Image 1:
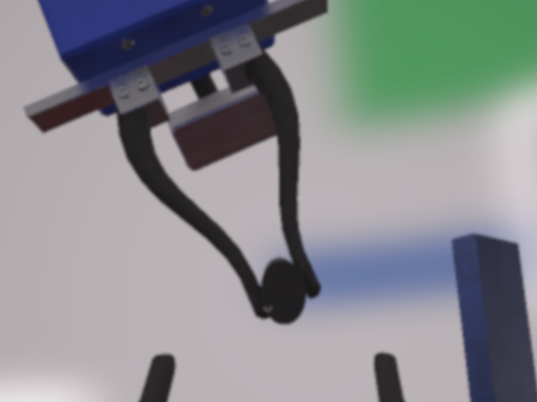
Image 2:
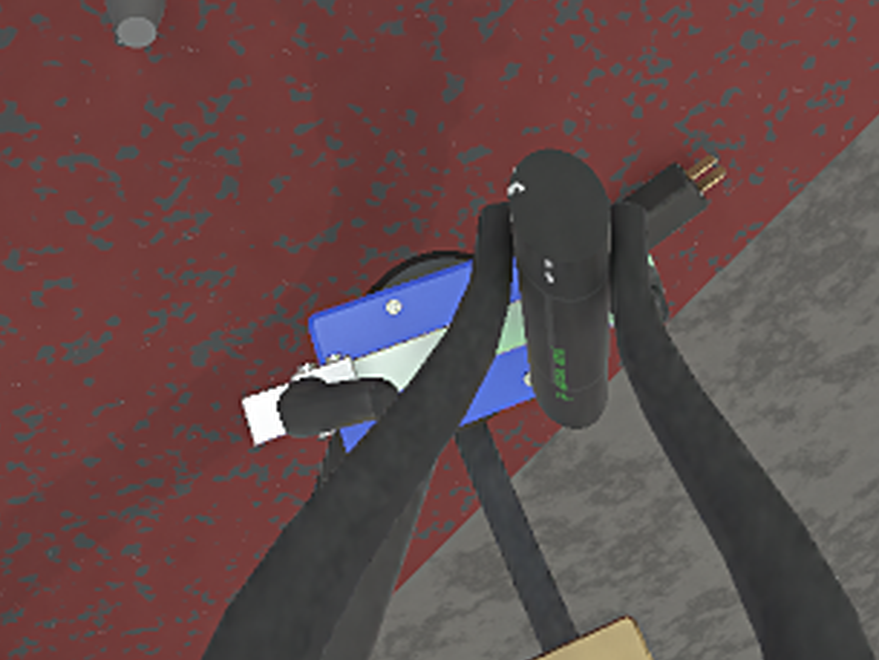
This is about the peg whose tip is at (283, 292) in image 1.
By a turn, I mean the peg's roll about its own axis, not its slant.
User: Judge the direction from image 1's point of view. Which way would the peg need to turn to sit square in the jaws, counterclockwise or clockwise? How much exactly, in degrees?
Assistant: Counterclockwise, 20 degrees
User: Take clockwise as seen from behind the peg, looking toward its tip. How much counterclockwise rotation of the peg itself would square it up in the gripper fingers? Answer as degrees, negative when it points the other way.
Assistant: -20
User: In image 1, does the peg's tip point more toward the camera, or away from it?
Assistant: Toward
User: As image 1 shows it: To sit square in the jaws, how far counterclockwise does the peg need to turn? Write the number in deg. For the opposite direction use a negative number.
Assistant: 20
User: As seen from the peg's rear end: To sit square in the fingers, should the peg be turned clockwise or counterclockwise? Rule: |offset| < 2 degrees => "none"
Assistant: Clockwise
